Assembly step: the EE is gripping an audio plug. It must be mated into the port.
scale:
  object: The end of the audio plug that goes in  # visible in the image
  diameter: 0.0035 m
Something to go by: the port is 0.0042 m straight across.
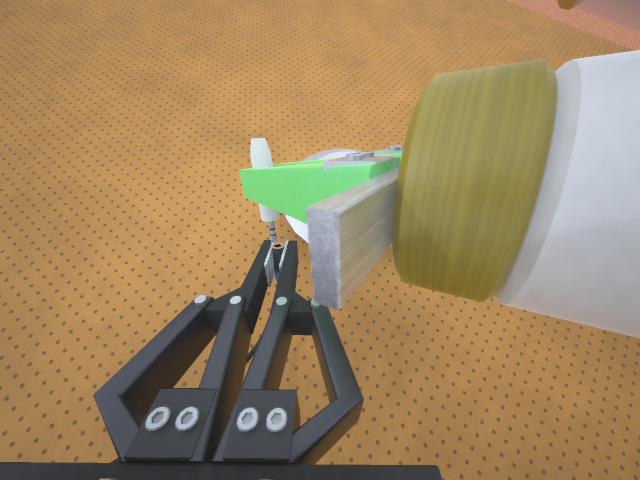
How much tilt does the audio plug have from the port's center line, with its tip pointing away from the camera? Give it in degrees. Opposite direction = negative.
-3

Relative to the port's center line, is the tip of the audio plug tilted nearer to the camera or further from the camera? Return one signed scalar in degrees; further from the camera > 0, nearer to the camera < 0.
-3

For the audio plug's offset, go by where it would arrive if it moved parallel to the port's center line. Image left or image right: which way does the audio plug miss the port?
Image left

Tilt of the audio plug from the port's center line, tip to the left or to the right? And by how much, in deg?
Right, 3 degrees

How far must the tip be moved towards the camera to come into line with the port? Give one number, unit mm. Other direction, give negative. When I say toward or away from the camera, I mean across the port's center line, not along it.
1.5
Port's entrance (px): [277, 245]
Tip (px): [274, 241]
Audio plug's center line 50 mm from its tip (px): [259, 148]
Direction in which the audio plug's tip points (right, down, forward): [0.04, 0.90, 0.43]
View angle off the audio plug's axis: 67 degrees
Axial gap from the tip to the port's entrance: 2.2 mm
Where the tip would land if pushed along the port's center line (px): [274, 244]
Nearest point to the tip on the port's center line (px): [277, 242]
